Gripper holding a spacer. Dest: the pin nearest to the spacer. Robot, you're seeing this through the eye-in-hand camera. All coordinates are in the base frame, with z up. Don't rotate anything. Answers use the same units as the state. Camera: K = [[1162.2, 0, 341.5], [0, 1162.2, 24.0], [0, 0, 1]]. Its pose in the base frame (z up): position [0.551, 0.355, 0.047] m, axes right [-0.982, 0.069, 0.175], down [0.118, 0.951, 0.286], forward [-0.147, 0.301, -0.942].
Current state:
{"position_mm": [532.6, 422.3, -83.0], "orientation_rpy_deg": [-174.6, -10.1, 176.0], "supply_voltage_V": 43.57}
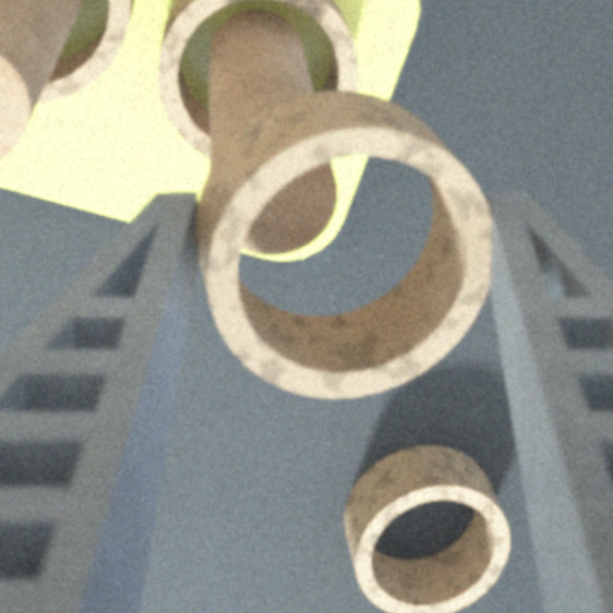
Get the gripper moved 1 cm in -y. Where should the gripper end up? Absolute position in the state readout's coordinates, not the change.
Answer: [532.6, 412.3, -83.0]

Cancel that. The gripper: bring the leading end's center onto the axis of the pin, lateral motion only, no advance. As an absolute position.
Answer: [539.4, 419.7, -83.5]
